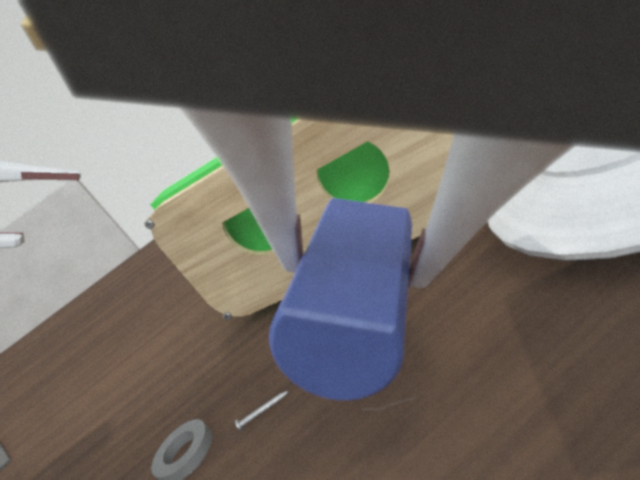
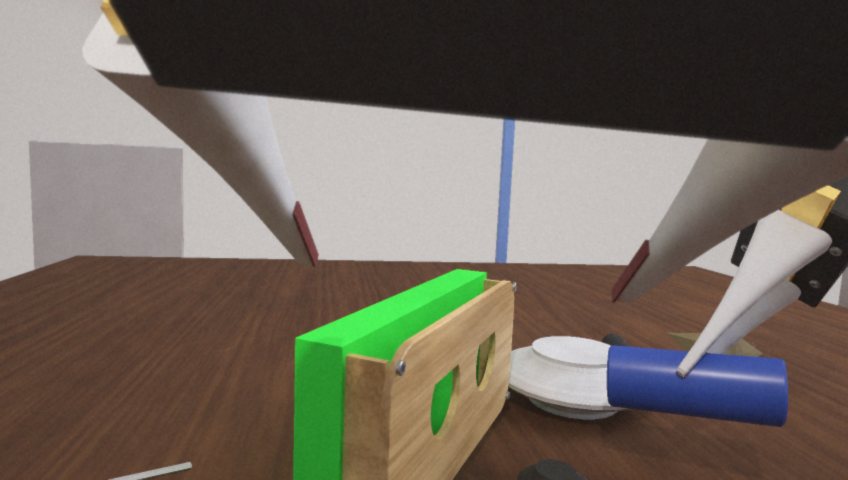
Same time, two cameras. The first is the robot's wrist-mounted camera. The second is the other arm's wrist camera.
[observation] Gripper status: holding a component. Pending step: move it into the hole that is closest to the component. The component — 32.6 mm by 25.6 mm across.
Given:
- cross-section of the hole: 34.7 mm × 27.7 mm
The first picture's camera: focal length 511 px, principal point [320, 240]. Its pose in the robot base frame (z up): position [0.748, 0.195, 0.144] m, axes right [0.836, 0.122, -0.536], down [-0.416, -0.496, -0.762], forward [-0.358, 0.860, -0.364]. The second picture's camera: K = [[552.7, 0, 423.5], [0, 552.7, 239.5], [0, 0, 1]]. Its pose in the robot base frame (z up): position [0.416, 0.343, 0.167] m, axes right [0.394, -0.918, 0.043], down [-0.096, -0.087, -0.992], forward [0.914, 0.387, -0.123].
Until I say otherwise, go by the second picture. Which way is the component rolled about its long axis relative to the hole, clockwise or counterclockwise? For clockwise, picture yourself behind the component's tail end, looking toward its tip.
Clockwise
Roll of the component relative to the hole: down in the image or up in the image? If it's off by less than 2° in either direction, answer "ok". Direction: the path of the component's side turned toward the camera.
Up
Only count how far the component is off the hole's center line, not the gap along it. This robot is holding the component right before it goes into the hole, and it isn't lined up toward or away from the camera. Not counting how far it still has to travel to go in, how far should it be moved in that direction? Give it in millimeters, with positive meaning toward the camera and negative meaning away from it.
+10.0 mm
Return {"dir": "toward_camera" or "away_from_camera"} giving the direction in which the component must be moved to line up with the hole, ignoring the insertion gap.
{"dir": "toward_camera"}
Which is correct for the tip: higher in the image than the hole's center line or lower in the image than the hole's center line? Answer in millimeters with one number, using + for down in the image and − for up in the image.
-3.2
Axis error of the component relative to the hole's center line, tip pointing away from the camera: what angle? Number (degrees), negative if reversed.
3
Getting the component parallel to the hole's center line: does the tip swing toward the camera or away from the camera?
Toward
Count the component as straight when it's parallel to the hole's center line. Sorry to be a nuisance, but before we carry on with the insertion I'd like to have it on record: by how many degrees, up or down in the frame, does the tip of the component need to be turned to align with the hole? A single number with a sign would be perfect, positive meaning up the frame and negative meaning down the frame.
+4°
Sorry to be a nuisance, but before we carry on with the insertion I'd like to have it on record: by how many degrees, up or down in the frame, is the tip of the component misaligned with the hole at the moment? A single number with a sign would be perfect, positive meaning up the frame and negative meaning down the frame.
-4°
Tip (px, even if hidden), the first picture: [366, 225]
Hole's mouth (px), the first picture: [352, 173]
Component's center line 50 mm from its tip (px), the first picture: [347, 299]
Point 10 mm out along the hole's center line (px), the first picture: [351, 181]
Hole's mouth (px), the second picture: [486, 357]
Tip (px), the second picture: [610, 372]
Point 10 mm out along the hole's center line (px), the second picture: [504, 360]
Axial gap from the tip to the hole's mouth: 61.1 mm
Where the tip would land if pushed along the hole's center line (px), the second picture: [491, 352]
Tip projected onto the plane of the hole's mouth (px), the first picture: [372, 163]
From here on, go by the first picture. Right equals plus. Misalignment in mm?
8.4 mm
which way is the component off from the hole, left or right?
right
